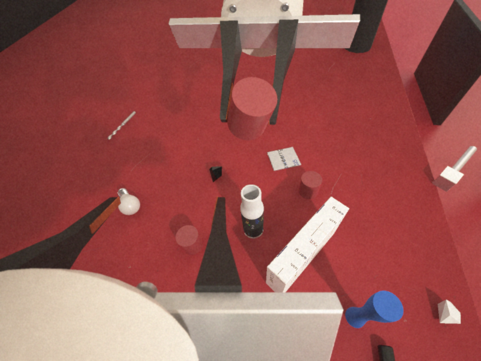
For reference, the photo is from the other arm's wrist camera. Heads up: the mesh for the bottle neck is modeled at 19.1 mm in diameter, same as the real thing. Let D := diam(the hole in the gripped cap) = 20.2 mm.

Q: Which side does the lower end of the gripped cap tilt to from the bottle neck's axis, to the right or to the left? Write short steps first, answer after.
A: Lower end at (246, 123)
20 mm back along its center line: (252, 104)
If it were straight, that would be at (244, 96)
The difference has a component of 7.1 px to the right
At about 1.74 px/mm, that's 7.1 / 1.74 = 4.1 mm
Its top leans asin(4.1 / 20) = 12° that way, so its lower end points to the left
Answer: left
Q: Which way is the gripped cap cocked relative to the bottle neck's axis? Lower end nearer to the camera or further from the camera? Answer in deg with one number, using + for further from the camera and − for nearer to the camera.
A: 19
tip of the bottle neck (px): (250, 192)
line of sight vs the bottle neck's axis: 33°
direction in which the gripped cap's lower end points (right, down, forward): [-0.14, 0.29, 0.95]
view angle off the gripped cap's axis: 33°
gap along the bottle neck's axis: 82.7 mm
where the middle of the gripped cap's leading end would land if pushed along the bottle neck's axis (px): (251, 192)
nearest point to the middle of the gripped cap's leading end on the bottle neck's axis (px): (246, 123)
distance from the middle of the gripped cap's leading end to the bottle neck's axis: 0.1 mm
